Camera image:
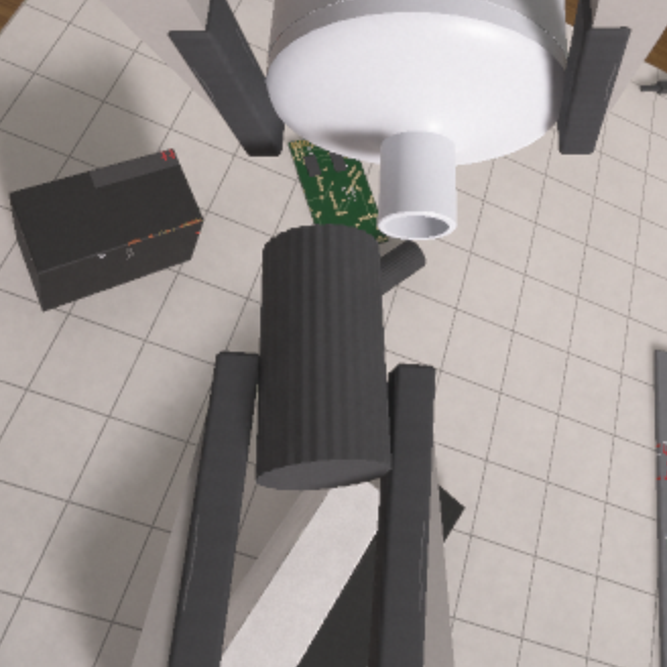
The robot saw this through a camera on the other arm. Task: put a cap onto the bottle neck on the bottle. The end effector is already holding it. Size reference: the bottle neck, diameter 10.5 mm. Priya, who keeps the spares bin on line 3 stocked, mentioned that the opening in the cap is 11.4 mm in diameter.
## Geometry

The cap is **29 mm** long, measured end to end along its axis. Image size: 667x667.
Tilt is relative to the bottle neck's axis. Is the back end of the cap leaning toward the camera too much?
Yes
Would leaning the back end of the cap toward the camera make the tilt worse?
Yes
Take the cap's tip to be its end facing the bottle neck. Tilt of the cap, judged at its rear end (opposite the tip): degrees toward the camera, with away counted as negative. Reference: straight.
8°
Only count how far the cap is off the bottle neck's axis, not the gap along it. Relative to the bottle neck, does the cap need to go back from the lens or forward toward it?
Forward toward the lens, 5.6 mm.
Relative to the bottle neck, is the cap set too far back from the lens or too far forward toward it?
Too far back from the lens, 5.6 mm.
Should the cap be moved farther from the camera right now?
No
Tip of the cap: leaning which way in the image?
Left
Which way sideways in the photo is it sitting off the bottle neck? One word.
left
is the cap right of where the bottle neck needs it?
no
